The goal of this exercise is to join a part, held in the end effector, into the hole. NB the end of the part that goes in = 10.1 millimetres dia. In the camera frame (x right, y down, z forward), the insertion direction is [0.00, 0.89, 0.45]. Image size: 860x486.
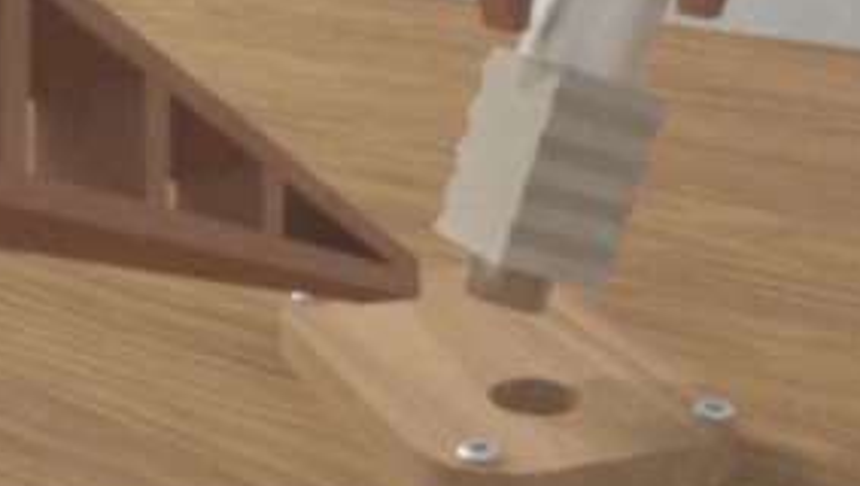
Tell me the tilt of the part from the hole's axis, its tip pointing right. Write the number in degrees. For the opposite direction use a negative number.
-15
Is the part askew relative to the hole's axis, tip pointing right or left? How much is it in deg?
left, 15 degrees
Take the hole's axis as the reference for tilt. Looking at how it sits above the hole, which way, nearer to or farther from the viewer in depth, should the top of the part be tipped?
Toward the viewer
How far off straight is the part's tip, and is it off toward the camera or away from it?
12°, toward the camera
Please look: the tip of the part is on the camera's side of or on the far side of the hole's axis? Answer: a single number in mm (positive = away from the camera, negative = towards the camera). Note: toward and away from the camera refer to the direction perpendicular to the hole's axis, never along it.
-1
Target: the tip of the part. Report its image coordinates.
(503, 301)
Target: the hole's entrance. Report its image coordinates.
(535, 395)
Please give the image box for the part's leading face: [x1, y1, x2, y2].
[464, 288, 542, 315]
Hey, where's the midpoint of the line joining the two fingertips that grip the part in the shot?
(605, 22)
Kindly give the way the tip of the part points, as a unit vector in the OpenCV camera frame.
[-0.28, 0.92, 0.27]
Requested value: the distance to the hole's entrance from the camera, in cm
19.8 cm
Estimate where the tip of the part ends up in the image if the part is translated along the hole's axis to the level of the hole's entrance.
(498, 397)
